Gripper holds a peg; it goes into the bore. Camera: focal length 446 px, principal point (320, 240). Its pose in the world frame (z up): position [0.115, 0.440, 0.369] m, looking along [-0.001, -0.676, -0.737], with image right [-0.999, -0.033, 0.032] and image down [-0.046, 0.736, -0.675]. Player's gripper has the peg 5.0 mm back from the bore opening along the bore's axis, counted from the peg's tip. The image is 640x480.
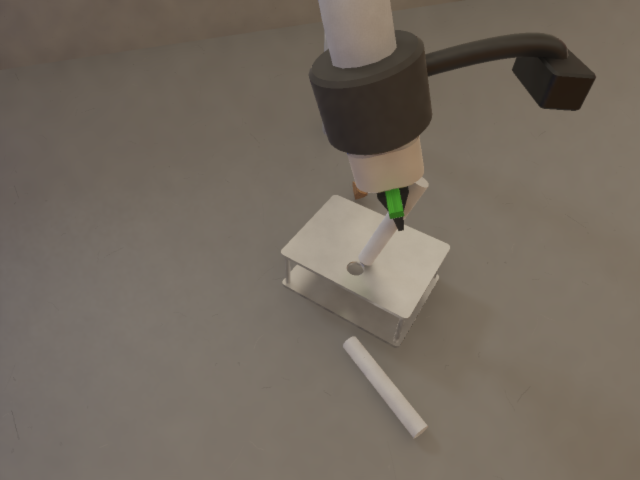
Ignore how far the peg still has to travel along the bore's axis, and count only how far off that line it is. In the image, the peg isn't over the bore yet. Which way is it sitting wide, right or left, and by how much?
Right, 7.8 mm

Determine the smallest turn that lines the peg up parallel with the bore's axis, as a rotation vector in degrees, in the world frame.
[-4, 21, 0]

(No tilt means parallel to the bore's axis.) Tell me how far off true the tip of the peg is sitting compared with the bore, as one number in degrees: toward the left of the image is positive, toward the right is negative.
20°

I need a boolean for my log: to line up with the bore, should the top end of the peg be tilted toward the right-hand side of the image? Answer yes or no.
no

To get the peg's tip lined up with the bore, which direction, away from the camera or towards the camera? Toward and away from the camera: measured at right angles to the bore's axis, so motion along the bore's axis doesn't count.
Towards

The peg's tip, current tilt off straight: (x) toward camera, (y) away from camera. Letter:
x

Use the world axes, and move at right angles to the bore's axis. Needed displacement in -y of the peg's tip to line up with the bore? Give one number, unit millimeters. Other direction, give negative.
-7.1

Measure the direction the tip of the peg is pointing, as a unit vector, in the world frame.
[0.35, 0.07, -0.93]
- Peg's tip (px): (365, 259)
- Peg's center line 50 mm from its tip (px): (392, 221)
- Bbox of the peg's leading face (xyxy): [358, 253, 372, 265]
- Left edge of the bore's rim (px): (347, 267)
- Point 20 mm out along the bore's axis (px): (357, 254)
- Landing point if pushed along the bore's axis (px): (364, 262)
